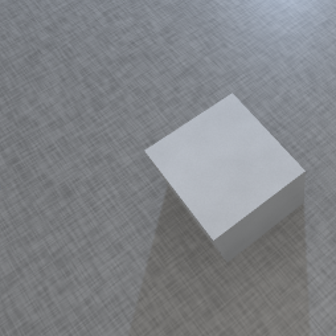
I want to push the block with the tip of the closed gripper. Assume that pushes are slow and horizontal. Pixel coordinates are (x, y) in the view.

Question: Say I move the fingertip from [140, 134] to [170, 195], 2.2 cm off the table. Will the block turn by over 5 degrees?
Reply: Yes.

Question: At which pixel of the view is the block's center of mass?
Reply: [229, 178]

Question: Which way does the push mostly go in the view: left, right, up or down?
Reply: down
